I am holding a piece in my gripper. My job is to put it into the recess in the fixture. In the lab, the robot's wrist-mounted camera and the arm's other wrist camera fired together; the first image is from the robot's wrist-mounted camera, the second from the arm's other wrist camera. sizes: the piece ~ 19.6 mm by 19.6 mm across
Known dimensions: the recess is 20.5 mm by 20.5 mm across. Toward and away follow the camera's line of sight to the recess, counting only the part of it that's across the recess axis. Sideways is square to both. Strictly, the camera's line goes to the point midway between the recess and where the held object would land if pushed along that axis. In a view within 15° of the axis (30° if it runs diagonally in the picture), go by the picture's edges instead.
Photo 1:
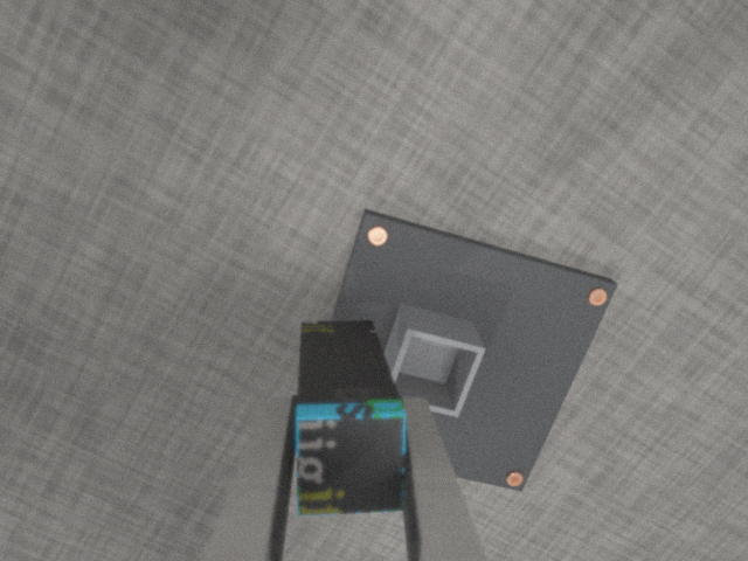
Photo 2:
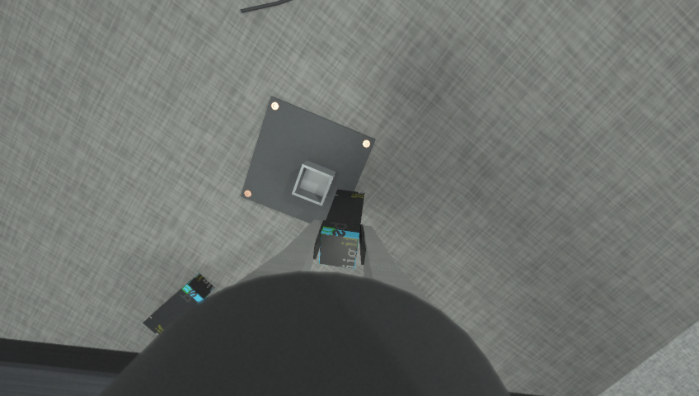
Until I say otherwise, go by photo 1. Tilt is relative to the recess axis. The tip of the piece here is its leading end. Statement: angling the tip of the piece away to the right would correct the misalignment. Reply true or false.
true
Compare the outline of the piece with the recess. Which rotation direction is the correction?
Clockwise
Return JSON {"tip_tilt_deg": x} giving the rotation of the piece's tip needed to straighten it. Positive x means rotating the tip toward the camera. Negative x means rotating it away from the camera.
{"tip_tilt_deg": 8}
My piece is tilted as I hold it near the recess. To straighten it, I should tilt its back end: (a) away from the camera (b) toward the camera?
a
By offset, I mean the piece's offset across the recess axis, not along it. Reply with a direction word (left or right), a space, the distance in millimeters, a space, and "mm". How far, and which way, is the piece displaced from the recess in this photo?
left 26.6 mm
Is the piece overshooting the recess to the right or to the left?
left
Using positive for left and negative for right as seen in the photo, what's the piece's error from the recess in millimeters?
+26.6 mm
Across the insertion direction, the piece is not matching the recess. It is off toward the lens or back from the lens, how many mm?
Toward the lens, 13.7 mm.
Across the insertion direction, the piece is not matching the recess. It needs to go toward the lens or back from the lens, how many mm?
Back from the lens, 13.7 mm.
